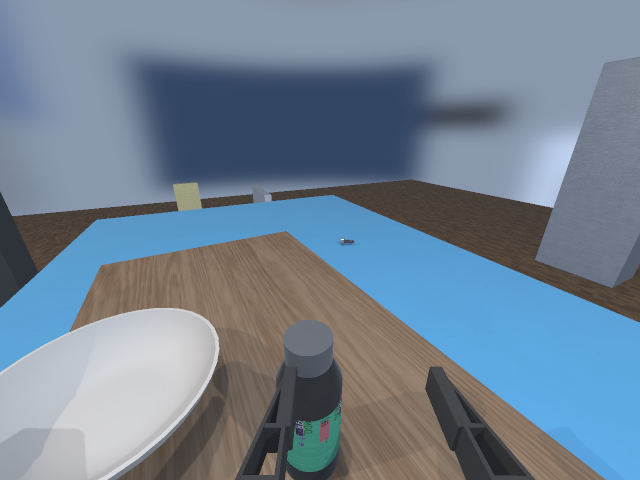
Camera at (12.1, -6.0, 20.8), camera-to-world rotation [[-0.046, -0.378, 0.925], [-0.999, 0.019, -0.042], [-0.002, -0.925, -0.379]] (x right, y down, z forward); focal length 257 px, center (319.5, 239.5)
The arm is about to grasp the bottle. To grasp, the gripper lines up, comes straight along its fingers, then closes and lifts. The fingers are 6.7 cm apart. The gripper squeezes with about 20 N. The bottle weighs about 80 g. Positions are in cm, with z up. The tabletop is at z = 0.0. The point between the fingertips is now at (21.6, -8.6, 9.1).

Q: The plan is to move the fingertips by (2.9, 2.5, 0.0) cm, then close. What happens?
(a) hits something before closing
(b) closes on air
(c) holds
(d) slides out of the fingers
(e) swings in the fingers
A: c

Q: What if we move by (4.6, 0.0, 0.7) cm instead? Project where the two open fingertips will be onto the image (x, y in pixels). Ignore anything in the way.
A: (299, 310) and (399, 310)

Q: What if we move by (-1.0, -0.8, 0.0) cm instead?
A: (313, 394) and (451, 394)

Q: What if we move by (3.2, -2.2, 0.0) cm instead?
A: (333, 332) and (439, 332)

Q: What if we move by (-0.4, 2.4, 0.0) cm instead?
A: (248, 385) and (382, 386)
